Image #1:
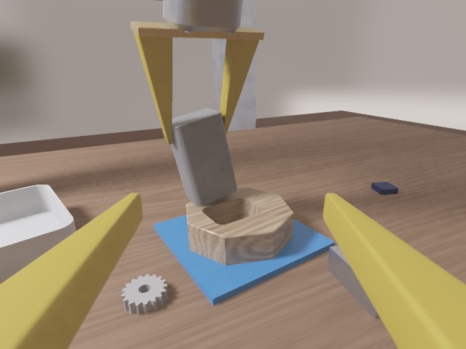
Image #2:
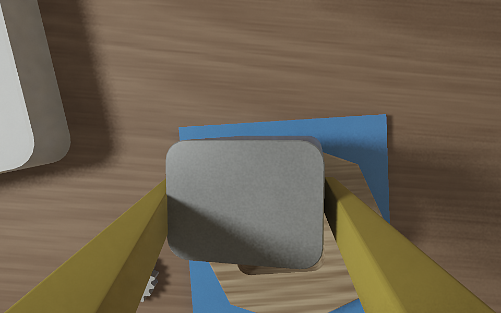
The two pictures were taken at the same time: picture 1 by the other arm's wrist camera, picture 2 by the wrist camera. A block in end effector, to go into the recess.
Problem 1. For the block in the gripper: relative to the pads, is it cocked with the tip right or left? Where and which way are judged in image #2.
right
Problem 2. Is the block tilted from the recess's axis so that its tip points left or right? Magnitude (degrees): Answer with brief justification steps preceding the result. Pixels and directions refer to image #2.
Tip at [275, 170]
50 mm back along its center line: [259, 186]
If it were straight, that would be at [285, 185]
The difference has a component of 26.3 px left
At about 2.65 px/mm, that's 26.3 / 2.65 = 9.9 mm
Its back end leans asin(9.9 / 50) = 11° that way, so its tip points right
Answer: right, 11°
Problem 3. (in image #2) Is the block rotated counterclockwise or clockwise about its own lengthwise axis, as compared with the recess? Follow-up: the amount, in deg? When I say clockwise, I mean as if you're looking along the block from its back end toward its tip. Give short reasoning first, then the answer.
Across its tip, its midline runs from [275, 205] to [275, 135]
Matched to the recess, that would run from [277, 205] to [273, 135]
So it's rolled about 4° clockwise
Answer: clockwise, 4°
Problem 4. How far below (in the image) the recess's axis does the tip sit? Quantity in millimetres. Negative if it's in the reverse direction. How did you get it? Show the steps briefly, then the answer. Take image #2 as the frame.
Tip at [275, 170], recess at [279, 239]
Gap along the axis ≈ 4.8 mm
Pushed straight in, it lands at [275, 169]
Its miss has a component of 69.4 px toward the top of the picture
Scale that way ≈ 1.82 px/mm
Offset = 69.4 / 1.82 = 38.1 mm
Answer: -38.1
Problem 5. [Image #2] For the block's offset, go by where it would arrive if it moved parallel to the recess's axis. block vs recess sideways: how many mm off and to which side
2.9 mm, left
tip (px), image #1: [211, 192]
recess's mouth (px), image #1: [232, 210]
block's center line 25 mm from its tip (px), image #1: [206, 170]
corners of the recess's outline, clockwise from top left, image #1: [199, 209], [242, 197], [265, 211], [219, 226]
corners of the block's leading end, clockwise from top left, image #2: [232, 135], [321, 135], [320, 207], [232, 203]
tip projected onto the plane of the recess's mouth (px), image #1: [211, 196]
